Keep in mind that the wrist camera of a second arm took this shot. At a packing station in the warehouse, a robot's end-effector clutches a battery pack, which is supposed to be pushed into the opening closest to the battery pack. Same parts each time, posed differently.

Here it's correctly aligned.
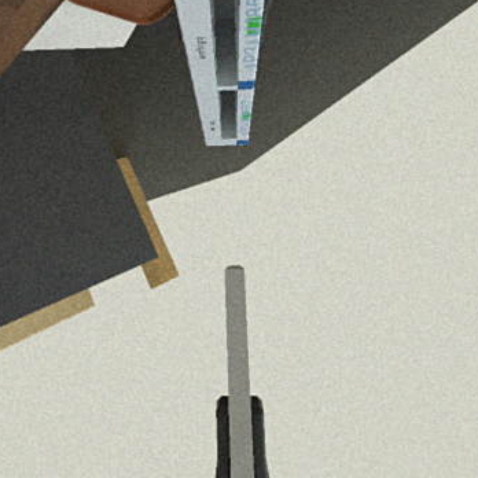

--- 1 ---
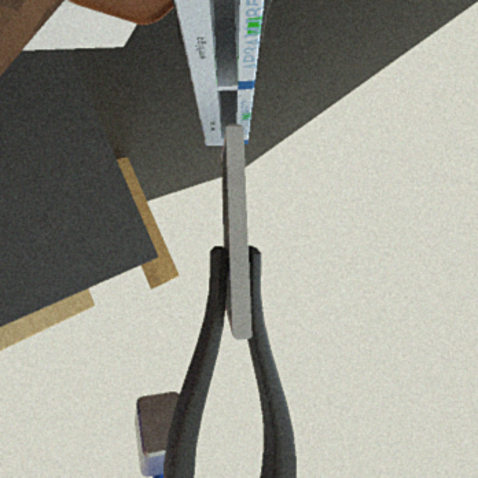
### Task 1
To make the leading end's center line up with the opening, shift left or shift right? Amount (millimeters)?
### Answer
Left, 0.5 mm
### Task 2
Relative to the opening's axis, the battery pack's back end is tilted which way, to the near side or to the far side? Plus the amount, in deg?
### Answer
Far side, 4 deg
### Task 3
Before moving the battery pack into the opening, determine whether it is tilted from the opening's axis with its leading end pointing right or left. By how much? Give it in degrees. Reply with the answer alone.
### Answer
0 deg
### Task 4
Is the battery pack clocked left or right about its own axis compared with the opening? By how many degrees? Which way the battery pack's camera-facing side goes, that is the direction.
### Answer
Right, 3 deg
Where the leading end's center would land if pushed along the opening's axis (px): [229, 124]

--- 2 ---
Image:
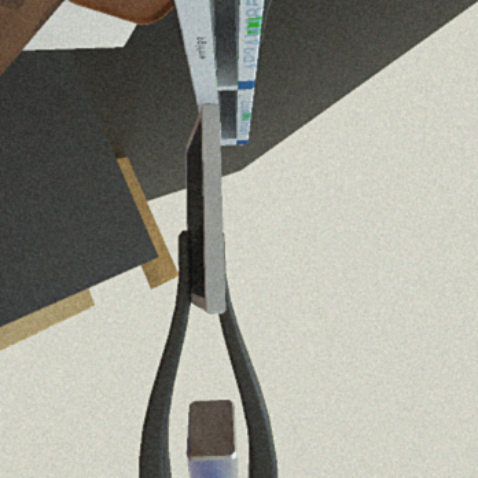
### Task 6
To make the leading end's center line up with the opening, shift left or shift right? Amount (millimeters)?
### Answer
Right, 12.8 mm
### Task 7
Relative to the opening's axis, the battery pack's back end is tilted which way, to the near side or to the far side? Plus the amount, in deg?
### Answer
0 deg
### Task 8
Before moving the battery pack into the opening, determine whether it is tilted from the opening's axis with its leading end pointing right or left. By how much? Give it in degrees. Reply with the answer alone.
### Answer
0 deg
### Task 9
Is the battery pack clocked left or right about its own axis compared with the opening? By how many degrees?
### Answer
Right, 13 deg
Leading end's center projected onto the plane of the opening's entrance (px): [200, 125]

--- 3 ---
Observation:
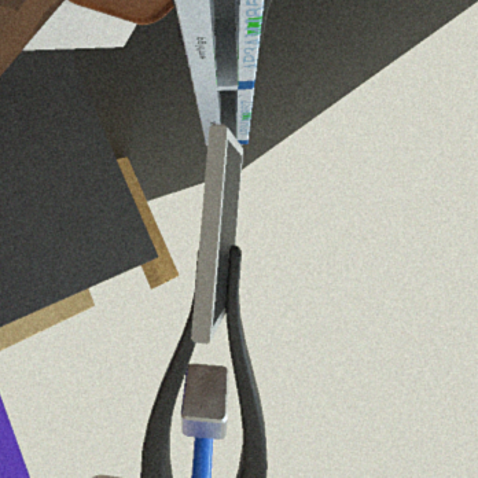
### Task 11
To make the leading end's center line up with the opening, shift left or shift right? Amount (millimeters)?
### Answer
0.0 mm
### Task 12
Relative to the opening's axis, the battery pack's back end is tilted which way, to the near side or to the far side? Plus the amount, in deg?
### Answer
Far side, 9 deg
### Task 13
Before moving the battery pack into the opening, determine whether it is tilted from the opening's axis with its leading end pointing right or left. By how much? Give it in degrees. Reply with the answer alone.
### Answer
Right, 7 deg
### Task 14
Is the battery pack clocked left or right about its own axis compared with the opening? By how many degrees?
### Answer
Left, 7 deg
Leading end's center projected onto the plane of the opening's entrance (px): [228, 118]

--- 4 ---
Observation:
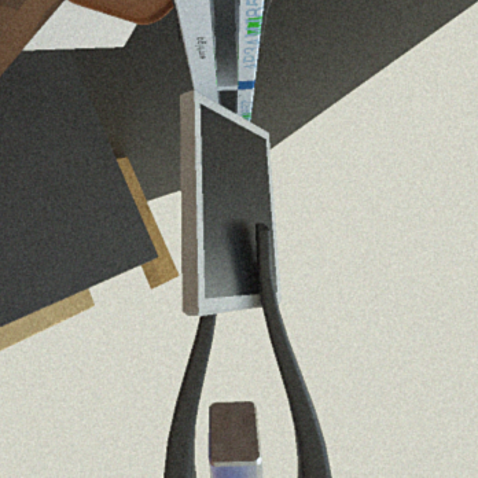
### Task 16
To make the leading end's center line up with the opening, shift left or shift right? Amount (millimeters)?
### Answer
Left, 0.6 mm
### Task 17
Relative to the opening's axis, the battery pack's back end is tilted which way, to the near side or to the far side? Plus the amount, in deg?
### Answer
Near side, 1 deg
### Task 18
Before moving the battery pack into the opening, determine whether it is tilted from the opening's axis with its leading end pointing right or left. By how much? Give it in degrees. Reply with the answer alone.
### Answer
0 deg
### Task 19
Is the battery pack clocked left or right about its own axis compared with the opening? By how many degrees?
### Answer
Left, 31 deg
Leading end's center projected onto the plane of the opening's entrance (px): [229, 112]
